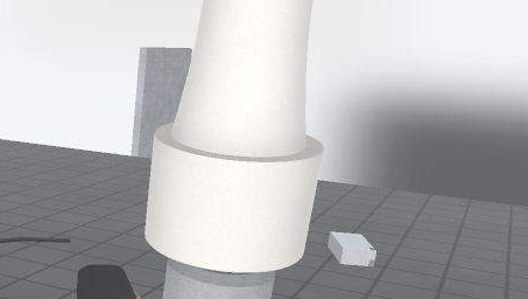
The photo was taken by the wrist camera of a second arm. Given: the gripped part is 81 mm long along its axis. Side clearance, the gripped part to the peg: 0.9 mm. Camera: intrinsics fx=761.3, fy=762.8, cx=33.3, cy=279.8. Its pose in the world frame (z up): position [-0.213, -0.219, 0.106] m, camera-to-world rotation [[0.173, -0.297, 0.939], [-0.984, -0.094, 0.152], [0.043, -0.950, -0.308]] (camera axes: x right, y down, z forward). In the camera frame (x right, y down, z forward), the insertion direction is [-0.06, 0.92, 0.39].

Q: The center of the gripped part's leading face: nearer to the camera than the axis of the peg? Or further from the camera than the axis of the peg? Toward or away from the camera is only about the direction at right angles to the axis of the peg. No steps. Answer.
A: nearer

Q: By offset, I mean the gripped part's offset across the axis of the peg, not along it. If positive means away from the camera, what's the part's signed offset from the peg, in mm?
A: -2.2 mm

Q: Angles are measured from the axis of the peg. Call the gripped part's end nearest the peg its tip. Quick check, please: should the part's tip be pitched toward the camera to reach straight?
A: Yes

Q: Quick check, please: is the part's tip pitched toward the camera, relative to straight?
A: No

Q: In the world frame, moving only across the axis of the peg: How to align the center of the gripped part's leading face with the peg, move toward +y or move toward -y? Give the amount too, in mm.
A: 0.7 mm -y

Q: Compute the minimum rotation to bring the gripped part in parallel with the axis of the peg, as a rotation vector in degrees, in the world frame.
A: [1, 2, 0]

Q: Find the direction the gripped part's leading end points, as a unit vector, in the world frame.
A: [0.12, 0.01, -0.99]

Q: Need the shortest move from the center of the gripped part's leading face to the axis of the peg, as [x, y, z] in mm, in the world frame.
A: [2.2, -0.7, 0.2]

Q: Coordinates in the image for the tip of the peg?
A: [222, 257]

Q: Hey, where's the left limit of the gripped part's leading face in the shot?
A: [145, 231]

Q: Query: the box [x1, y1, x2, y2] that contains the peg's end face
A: [178, 242, 267, 274]

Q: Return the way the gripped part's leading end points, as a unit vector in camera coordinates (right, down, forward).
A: [-0.03, 0.91, 0.42]

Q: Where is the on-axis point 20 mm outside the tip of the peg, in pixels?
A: [236, 170]

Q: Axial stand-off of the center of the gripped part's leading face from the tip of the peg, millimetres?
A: 4.6 mm

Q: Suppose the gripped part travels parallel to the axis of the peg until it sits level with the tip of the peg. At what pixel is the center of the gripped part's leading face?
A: [219, 260]

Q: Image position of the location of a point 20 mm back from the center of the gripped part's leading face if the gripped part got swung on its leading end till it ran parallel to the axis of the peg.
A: [237, 151]
